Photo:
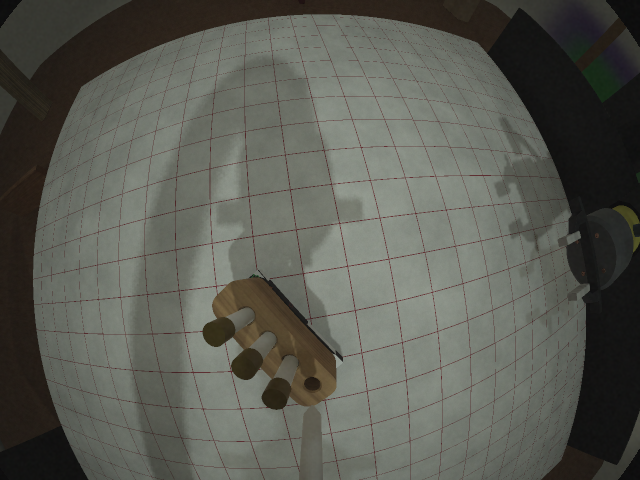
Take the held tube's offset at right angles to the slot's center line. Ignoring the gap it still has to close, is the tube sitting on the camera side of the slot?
No
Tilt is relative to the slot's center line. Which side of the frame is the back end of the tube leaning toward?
Right
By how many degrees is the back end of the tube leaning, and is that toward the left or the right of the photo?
5°, toward the right.
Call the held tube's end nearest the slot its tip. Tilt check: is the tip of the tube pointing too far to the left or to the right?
left
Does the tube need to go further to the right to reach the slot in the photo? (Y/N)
N
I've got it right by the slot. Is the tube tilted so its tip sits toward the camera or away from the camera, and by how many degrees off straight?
Tip toward the camera, 5°
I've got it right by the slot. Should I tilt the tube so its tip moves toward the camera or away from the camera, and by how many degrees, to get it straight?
Tip away from the camera, 5°
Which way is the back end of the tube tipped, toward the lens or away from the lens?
Away from the lens
